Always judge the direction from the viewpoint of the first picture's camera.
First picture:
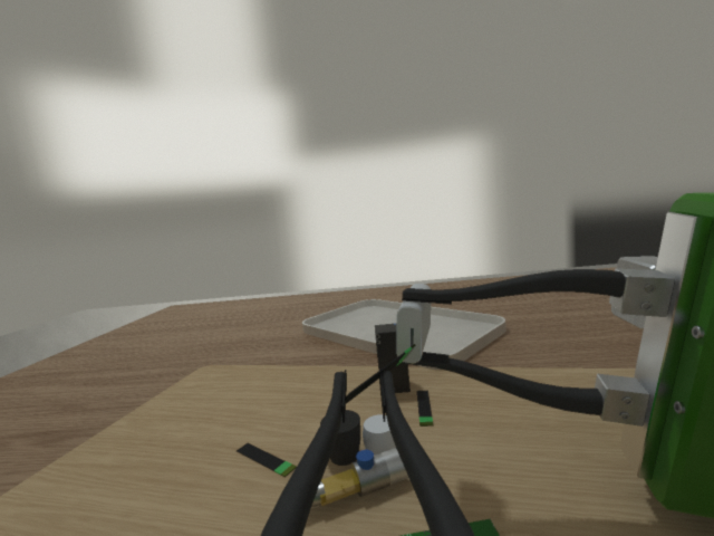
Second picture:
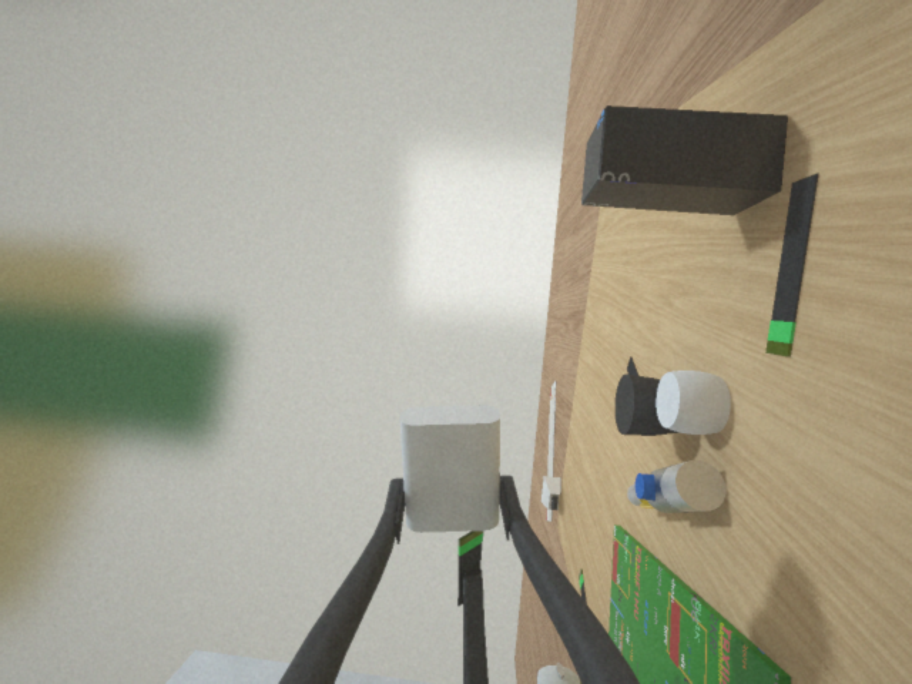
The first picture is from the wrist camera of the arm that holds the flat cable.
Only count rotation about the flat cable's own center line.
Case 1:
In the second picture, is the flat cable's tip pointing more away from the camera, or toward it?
Toward
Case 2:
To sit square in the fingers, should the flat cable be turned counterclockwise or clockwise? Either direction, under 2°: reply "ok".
Counterclockwise
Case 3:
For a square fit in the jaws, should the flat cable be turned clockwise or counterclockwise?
Counterclockwise
